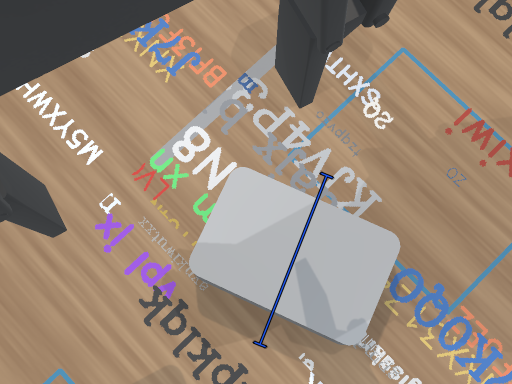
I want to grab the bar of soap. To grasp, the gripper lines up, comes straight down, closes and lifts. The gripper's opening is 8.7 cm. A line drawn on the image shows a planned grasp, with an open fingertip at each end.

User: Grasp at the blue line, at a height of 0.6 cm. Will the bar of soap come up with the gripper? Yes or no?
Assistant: Yes
